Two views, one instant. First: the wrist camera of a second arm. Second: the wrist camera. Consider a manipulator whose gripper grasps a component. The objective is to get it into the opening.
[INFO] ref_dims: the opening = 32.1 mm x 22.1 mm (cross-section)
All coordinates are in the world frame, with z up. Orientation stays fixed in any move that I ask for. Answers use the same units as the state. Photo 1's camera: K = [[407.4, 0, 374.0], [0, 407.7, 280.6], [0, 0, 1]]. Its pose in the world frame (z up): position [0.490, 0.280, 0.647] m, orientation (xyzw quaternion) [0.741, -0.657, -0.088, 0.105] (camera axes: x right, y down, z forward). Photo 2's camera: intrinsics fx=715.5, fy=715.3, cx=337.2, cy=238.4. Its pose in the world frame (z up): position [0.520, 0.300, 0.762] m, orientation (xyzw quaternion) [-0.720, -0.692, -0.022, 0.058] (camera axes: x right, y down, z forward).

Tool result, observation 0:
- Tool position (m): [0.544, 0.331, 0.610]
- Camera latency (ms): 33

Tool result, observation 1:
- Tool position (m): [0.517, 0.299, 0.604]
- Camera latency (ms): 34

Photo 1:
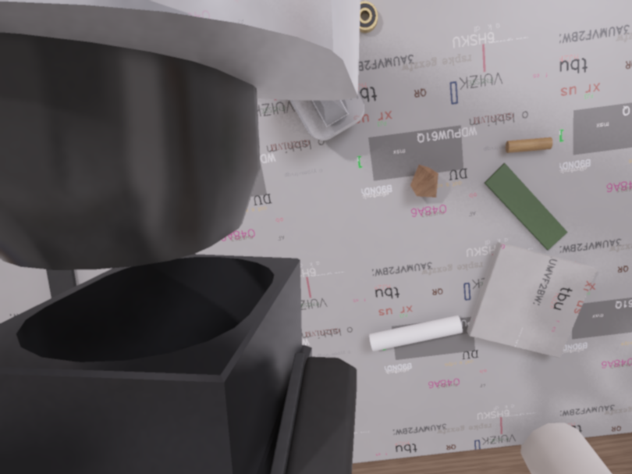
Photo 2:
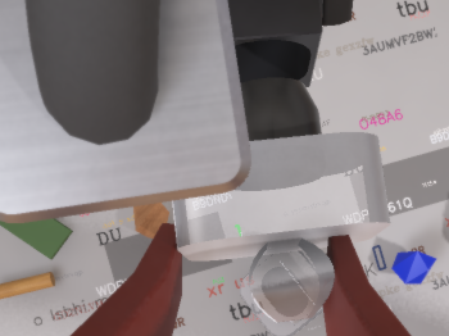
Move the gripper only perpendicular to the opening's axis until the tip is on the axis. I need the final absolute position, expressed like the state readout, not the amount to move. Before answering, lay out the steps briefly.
Now at [0.517, 0.299, 0.604]
Move by [0.000, 0.000, -0.004]
x: 0.517 + 0.000 = 0.517
y: 0.299 + 0.000 = 0.299
z: 0.604 - 0.004 = 0.600
So: [0.517, 0.299, 0.600]
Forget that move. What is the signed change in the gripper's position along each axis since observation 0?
[-0.027, -0.032, -0.006]
